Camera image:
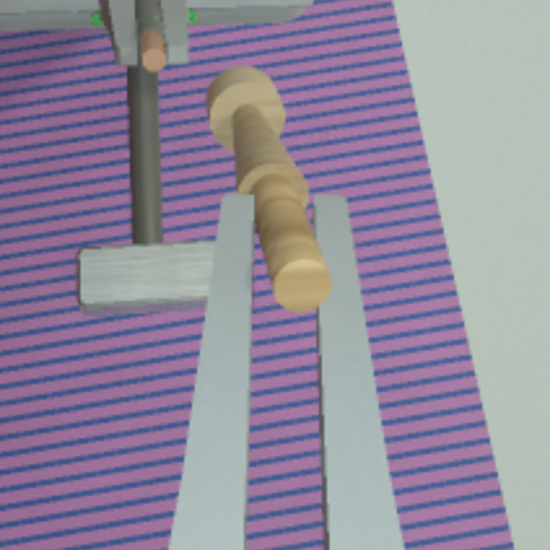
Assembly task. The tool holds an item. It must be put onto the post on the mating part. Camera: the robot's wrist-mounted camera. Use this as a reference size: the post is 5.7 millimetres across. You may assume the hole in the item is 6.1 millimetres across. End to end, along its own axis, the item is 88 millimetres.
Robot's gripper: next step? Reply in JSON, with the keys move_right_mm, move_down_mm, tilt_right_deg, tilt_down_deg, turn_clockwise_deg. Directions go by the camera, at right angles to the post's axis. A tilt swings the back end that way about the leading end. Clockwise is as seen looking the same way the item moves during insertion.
{"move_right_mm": -19.1, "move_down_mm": -6.1, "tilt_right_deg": 0, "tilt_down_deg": -2, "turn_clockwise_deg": 0}
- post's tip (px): [154, 60]
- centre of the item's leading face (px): [241, 100]
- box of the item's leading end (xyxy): [205, 65, 277, 134]
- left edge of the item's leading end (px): [205, 101]
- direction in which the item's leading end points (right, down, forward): [-0.12, -0.35, 0.93]
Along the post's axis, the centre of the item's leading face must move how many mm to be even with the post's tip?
Can't tell exactly when looking along the axis: probably 9 to 34 mm. A side view would settle it.
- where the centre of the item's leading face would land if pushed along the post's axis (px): [234, 82]
